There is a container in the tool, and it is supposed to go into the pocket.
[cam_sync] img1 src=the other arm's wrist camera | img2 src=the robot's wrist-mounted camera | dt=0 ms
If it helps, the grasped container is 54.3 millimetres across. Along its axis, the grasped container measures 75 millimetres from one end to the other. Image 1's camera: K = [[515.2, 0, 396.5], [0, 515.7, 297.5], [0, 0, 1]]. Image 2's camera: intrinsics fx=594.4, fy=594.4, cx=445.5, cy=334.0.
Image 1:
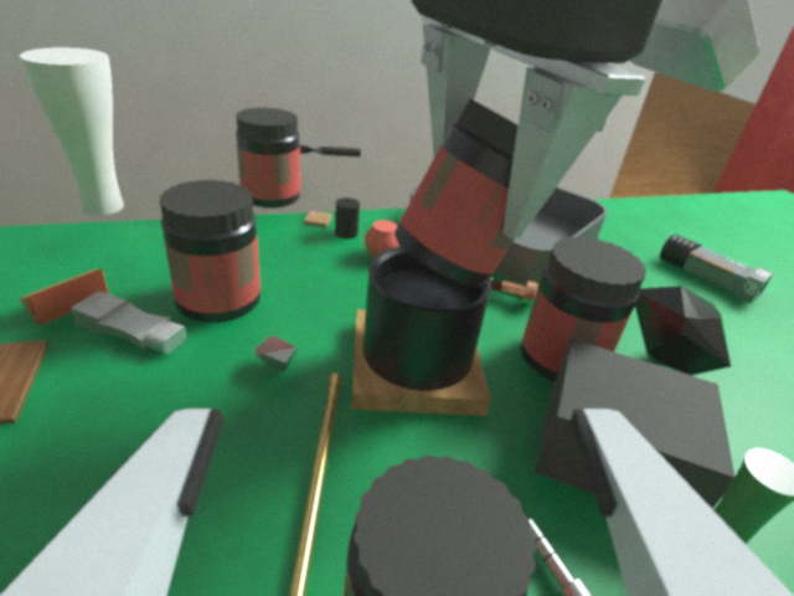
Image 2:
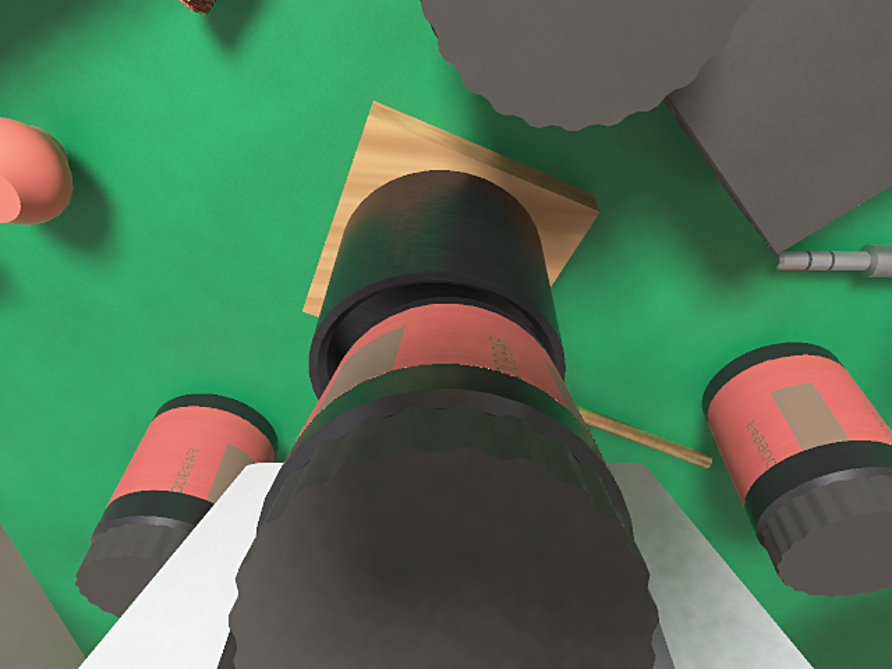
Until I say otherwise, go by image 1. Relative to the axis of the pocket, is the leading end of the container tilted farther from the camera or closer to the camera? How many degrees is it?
closer, 14 degrees
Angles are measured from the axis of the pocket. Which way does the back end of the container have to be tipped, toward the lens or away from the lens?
Toward the lens
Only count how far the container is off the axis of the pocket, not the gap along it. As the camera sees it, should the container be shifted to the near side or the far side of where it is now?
the far side
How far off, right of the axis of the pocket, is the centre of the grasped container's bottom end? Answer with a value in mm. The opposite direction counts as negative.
3.1
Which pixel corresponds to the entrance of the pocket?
(430, 275)
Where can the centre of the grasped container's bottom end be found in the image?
(438, 259)
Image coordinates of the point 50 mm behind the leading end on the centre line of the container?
(489, 173)
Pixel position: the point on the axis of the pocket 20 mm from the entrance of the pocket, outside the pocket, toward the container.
(435, 242)
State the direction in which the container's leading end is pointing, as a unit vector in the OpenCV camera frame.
[-0.46, 0.81, 0.36]
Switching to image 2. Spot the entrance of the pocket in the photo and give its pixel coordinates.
(436, 378)
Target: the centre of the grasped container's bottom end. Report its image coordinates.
(447, 405)
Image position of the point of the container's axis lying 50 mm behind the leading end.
(445, 524)
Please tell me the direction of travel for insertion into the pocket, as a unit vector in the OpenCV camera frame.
[0.01, -0.64, 0.77]
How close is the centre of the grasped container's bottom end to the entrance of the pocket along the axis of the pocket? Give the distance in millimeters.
11.0 mm
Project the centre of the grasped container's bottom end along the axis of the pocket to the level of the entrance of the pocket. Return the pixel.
(447, 373)
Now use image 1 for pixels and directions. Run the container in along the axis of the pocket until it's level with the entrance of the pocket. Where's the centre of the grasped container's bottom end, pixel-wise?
(435, 277)
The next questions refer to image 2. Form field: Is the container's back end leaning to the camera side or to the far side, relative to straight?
The back end leans 24° to the camera side.
